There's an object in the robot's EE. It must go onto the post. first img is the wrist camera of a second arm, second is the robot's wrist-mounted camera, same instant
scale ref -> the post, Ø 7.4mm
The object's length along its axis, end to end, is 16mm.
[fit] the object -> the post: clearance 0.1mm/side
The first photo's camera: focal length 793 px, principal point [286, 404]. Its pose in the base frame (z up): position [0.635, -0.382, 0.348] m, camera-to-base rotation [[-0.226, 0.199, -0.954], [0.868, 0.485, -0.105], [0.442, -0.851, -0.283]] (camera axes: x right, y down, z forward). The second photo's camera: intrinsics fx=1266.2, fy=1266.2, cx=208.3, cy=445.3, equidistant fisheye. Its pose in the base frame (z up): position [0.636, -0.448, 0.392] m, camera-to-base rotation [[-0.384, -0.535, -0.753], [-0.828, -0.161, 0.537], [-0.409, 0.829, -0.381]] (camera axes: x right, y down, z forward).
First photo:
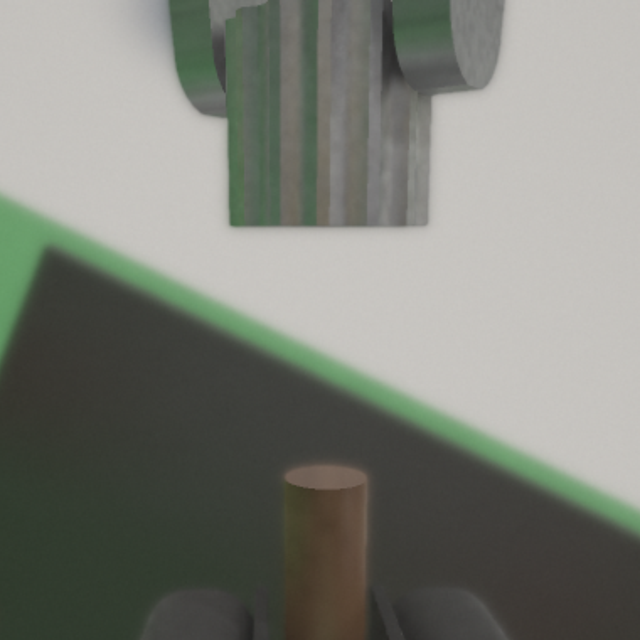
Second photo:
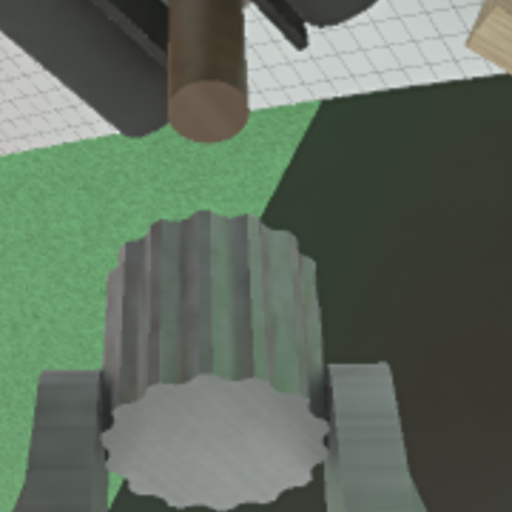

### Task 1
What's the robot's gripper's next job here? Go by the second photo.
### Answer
It's lined up and straight, so guide it straight on.
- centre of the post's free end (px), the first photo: [325, 476]
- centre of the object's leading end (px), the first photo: [328, 227]
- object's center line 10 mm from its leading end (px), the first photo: [329, 99]
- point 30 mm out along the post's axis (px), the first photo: [329, 118]
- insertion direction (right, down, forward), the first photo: [0.00, 0.98, 0.20]
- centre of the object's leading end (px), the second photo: [212, 285]
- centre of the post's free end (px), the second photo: [208, 112]
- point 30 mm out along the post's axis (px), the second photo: [213, 370]
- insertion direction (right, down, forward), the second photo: [-0.01, -0.81, 0.58]
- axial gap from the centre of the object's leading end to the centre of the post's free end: 21 mm
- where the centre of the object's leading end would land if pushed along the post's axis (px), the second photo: [208, 112]
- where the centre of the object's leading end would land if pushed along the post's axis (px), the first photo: [325, 476]

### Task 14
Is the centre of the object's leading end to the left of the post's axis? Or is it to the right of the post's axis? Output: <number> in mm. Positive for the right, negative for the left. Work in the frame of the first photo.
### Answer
0

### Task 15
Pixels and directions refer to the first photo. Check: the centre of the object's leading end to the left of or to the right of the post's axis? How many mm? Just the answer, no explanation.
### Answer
0 mm
